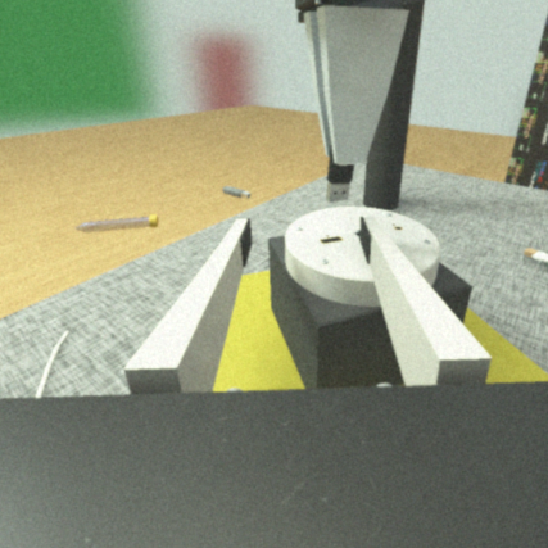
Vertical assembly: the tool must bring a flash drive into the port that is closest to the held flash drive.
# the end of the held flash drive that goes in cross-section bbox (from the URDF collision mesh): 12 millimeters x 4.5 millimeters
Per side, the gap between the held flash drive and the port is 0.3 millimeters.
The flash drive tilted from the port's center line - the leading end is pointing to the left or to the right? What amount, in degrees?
4 degrees left
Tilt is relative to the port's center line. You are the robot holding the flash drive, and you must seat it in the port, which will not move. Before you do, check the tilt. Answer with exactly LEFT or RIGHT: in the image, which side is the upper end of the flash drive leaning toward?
RIGHT
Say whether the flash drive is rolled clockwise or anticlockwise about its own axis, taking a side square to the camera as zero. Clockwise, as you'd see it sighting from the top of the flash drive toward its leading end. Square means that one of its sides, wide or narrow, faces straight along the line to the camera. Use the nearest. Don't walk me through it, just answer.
anticlockwise
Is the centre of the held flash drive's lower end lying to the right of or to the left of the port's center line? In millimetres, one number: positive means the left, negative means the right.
-2
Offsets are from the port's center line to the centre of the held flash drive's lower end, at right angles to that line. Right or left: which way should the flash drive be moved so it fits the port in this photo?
left
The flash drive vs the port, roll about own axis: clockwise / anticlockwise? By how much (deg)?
Unclear from this view: probably between 25 degrees clockwise and 4 degrees anticlockwise. I'd look again from closer, or from another side.
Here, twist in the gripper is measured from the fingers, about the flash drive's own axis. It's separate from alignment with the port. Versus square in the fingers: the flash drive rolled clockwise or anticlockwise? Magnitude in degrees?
Hard to tell from this view: somewhere between 1 degree anticlockwise and 29 degrees anticlockwise. I'd look again from closer, or from another side.
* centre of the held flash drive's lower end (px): [336, 199]
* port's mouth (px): [331, 239]
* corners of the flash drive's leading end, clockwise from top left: [325, 198], [344, 196], [348, 200], [328, 202]
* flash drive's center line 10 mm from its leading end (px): [338, 183]
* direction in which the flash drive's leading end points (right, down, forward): [-0.08, 0.86, 0.51]
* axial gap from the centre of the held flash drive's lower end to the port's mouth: 25 mm
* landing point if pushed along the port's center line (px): [334, 239]
